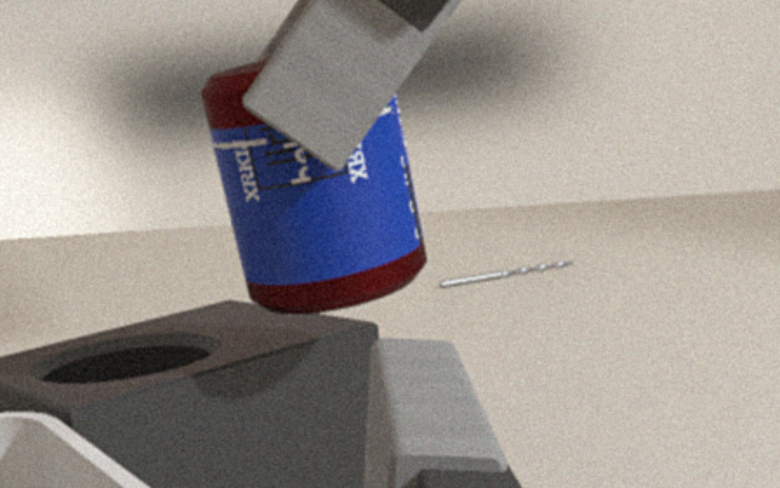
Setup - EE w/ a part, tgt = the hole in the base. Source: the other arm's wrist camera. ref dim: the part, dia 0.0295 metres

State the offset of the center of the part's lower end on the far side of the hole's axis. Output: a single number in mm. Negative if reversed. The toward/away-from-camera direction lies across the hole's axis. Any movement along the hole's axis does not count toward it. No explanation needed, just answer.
-24
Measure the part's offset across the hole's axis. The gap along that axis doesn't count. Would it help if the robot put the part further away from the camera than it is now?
Yes
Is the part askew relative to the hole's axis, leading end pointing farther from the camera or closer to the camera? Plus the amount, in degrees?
farther, 4 degrees
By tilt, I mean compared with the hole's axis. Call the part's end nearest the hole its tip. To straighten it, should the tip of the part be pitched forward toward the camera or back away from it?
The tip should be pitched forward toward the camera.
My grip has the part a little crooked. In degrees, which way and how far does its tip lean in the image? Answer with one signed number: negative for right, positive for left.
-6°
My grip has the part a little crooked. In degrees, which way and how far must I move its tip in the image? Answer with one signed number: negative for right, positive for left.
6°
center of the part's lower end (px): [340, 287]
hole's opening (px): [125, 356]
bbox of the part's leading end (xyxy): [263, 263, 416, 314]
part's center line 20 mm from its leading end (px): [314, 168]
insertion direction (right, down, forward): [0.12, 0.97, 0.20]
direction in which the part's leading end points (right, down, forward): [0.21, 0.94, 0.27]
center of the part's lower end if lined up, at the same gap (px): [116, 292]
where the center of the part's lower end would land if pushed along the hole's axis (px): [348, 358]
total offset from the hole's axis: 45 mm
